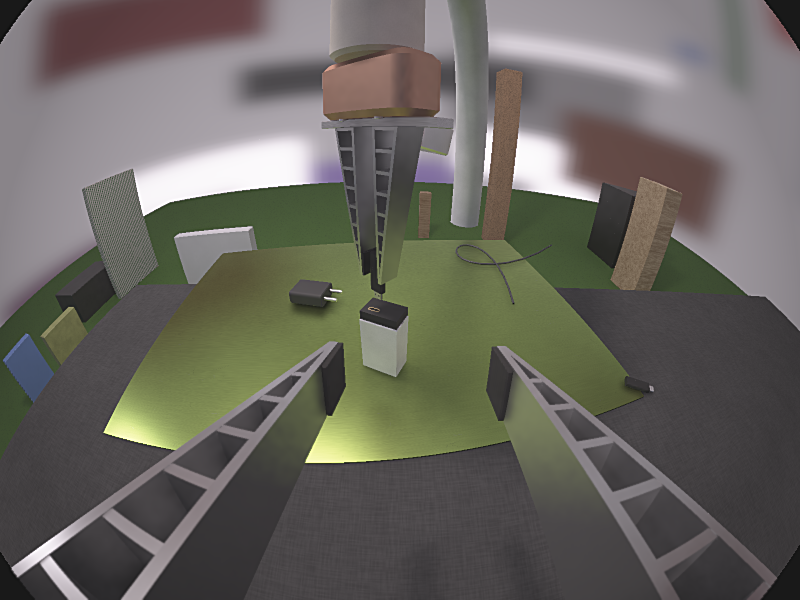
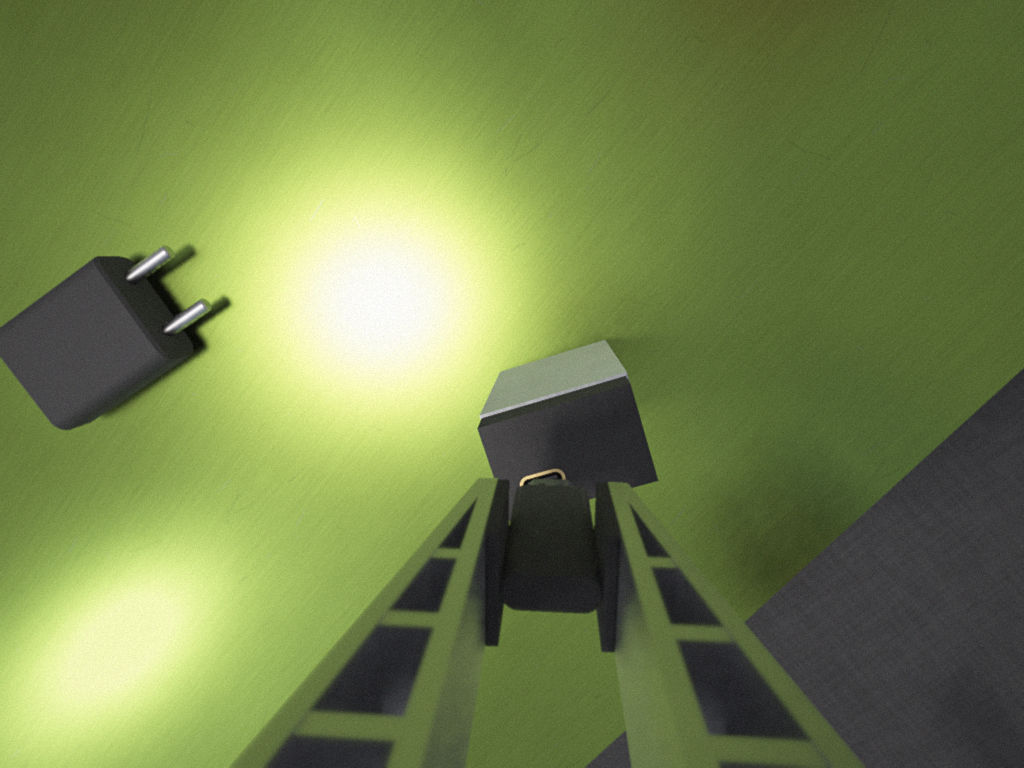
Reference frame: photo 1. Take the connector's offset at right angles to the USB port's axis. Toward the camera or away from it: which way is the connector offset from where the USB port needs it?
Away
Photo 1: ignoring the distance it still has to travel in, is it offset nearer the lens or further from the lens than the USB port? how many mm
further from the lens, 1 mm
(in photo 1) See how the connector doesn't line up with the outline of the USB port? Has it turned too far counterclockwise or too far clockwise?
clockwise
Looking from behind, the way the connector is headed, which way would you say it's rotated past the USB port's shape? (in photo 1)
Clockwise.
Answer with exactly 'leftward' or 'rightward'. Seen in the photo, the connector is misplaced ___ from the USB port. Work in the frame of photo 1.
rightward
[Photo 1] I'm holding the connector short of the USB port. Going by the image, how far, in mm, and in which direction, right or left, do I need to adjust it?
4 mm, left
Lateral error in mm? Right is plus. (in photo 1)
4 mm
